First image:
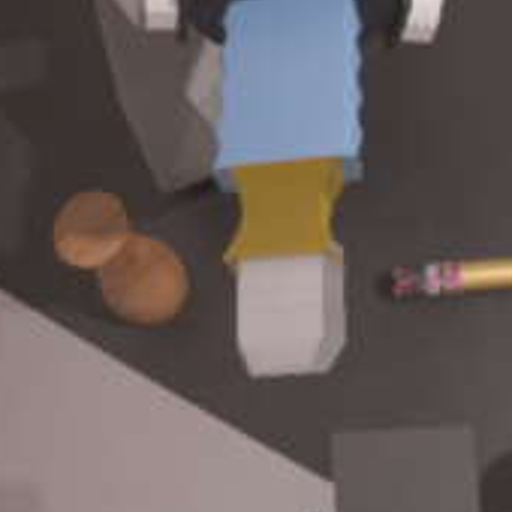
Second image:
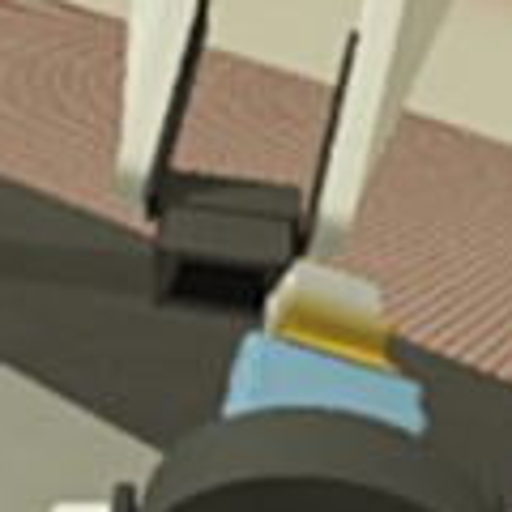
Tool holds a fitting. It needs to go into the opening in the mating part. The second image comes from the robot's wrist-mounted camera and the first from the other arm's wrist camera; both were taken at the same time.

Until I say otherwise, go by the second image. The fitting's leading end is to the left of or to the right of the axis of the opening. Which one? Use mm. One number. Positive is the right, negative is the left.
14
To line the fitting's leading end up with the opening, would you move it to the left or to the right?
left
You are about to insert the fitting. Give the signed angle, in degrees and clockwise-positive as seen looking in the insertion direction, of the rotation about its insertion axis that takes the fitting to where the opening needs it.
-10°
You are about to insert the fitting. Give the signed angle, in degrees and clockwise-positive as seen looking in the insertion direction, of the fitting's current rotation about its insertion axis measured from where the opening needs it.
+10°
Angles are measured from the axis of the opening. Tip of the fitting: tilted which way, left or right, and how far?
2° to the right
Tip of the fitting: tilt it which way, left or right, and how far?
2° to the left
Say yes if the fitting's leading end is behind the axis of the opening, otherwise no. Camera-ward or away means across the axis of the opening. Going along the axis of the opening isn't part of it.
no
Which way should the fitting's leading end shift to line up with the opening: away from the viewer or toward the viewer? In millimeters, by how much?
away, 4 mm
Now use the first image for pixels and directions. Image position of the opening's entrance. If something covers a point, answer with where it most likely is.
(399, 432)
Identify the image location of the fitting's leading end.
(285, 369)
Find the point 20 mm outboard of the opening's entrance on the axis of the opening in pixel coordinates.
(388, 283)
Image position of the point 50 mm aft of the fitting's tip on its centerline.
(290, 32)
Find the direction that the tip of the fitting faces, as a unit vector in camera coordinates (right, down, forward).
[0.03, 0.97, -0.26]
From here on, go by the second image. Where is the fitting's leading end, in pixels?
(331, 285)
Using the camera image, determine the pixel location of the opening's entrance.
(219, 284)
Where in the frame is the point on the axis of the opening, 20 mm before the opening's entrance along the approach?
(208, 354)
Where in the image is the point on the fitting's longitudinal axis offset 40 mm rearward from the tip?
(323, 455)
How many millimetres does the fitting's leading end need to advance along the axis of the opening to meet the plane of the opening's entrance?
8 mm
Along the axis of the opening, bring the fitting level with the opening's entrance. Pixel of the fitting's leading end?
(330, 261)
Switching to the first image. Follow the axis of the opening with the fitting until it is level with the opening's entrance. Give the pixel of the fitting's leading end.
(287, 431)
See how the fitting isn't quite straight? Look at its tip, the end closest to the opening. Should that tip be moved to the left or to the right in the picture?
Right
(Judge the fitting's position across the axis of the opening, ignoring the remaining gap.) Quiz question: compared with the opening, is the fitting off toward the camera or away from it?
Toward it
